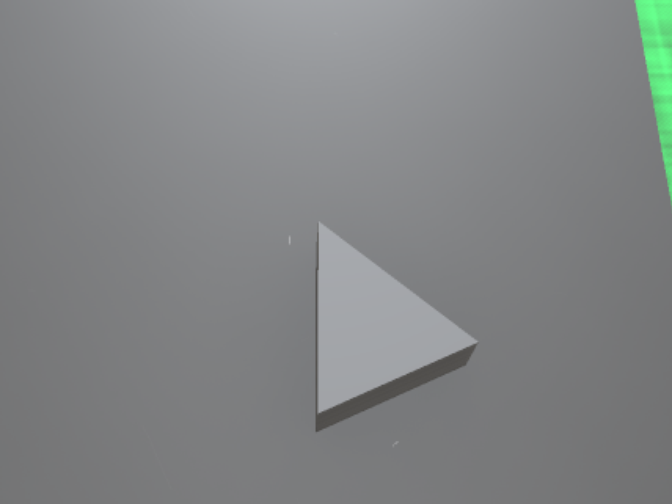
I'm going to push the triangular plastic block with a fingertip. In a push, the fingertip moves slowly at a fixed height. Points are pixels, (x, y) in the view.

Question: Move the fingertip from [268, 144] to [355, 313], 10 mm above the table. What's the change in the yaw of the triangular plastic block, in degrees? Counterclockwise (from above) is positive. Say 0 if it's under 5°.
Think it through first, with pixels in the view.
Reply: In the view, it goes mostly down.
The center of mass is at [368, 335].
The push's line passes through the center of mass.
Pushing down, through the center of mass, slides it with almost no turn.
Answer: 0
